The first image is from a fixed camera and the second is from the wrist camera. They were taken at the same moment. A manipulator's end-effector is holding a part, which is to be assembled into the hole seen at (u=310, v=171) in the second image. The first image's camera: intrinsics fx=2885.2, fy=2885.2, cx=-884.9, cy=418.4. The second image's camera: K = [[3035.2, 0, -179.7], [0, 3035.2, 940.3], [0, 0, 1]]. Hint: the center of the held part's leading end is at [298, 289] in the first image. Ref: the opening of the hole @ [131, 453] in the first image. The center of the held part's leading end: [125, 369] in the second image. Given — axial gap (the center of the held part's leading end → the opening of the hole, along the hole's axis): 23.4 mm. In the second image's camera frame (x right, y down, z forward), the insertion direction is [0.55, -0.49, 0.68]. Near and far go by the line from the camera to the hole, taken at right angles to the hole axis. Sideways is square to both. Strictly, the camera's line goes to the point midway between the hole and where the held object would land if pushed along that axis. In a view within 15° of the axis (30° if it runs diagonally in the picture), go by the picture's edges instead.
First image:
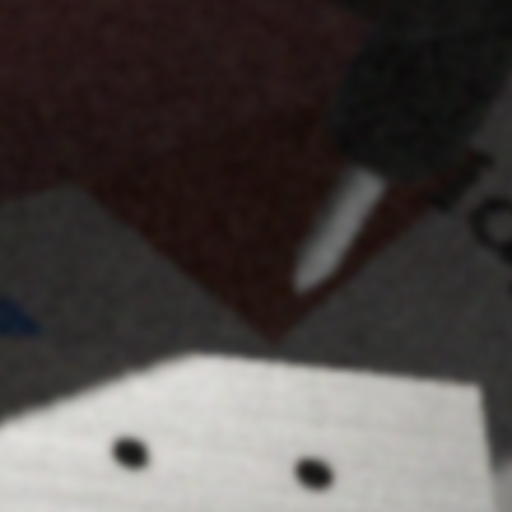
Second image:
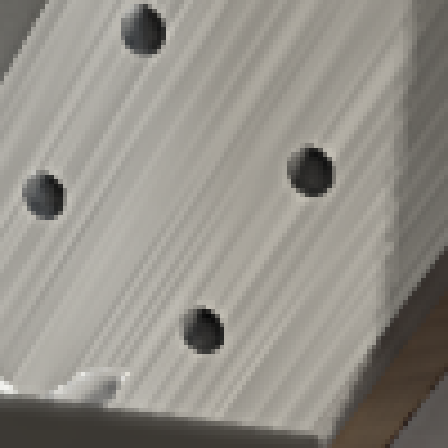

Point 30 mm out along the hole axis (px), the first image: [259, 252]
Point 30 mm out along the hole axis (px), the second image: [93, 327]
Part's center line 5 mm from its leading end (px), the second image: [88, 394]
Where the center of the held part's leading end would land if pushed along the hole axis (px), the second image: [289, 247]
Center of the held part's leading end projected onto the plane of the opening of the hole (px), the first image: [195, 442]
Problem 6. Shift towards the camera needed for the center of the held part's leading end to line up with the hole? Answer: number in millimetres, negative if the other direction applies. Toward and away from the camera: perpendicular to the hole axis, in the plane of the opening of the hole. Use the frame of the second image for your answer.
4.7
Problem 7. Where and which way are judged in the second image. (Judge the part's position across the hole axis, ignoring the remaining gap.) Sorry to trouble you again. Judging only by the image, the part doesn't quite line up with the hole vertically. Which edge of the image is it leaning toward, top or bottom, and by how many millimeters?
Bottom, 3.3 mm
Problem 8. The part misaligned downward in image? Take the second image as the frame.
Yes
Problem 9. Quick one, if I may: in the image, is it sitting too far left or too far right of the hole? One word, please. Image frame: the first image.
right
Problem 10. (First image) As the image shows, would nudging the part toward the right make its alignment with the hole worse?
Yes
